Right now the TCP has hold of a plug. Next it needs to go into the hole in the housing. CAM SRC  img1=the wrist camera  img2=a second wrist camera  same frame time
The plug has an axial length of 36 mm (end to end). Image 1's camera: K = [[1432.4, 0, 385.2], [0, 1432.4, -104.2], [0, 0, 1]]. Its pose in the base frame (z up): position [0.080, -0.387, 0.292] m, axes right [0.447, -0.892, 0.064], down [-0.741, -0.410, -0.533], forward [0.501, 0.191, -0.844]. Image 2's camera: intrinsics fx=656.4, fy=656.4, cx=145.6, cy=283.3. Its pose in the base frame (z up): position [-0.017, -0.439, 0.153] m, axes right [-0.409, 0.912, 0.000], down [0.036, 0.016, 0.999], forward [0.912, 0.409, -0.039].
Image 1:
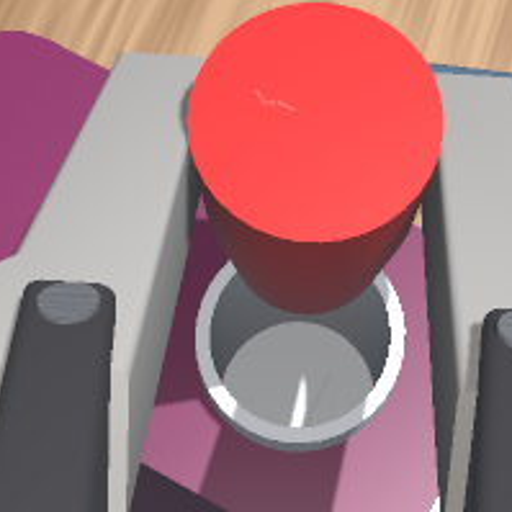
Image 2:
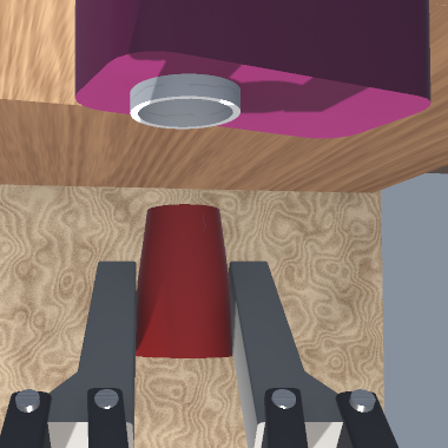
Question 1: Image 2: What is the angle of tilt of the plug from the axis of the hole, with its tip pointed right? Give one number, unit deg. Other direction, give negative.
0

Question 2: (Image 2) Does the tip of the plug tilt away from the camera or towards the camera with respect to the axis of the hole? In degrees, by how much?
away, 1°

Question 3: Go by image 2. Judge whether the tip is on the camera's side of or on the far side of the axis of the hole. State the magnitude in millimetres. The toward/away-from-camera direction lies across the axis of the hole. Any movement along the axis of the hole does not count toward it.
far side, 5.0 mm

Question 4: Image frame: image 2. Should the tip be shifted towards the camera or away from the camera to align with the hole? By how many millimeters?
towards, 5.0 mm
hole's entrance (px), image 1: (300, 333)
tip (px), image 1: (308, 236)
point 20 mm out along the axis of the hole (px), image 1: (302, 286)
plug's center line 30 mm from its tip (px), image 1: (314, 141)
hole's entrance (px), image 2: (185, 113)
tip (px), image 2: (183, 210)
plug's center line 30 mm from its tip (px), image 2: (183, 329)
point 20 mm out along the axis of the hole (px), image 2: (185, 194)
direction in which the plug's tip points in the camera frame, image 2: [0.00, -1.00, 0.06]
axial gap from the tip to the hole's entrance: 23.2 mm
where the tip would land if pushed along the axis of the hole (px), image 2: (183, 119)
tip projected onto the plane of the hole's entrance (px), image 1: (305, 295)

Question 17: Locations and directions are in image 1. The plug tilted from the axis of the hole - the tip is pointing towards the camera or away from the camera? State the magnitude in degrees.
away, 1°
